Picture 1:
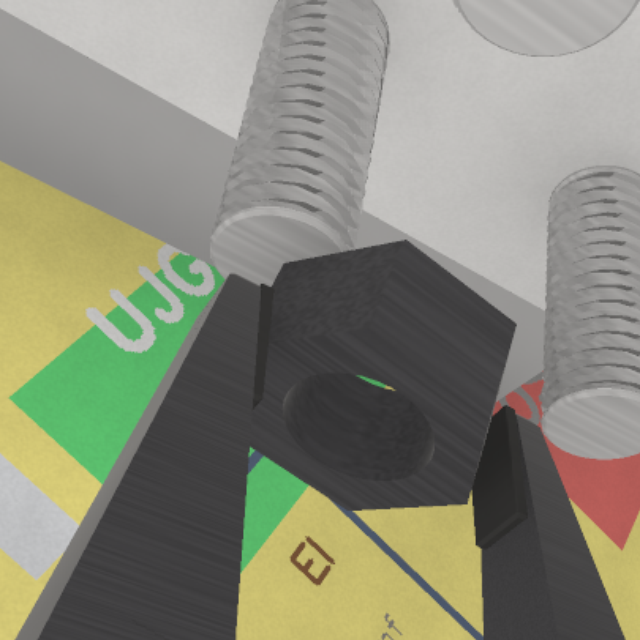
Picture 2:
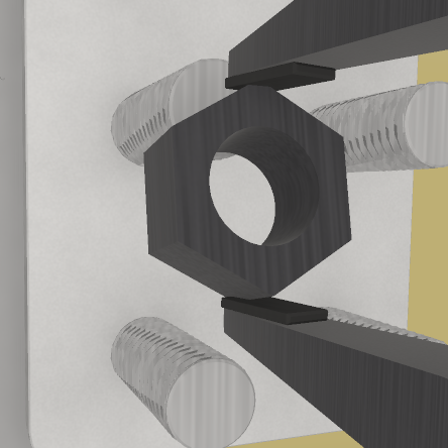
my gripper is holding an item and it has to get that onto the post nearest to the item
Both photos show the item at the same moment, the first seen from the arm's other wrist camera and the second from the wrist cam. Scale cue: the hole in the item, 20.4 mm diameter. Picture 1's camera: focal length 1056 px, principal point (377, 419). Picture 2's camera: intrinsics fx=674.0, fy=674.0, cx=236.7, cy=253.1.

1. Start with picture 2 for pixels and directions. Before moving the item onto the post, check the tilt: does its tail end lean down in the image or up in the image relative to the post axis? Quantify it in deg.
up, 11.7 degrees

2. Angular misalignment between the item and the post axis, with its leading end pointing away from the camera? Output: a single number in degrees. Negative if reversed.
-2.5

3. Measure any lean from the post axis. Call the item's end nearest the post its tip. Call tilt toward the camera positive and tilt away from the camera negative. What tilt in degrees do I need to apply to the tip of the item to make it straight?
-2.5°
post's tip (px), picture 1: (280, 263)
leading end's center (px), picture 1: (392, 340)
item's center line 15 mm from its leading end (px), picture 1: (362, 418)
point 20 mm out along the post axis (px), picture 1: (254, 383)
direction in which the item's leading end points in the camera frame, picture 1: [0.27, -0.73, 0.63]
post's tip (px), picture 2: (217, 108)
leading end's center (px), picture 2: (227, 204)
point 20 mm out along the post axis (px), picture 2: (261, 95)
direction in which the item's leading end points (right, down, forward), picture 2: [-0.40, 0.12, 0.91]
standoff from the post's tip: 3.9 mm
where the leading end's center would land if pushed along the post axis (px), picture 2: (219, 204)
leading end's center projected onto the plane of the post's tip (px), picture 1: (395, 318)
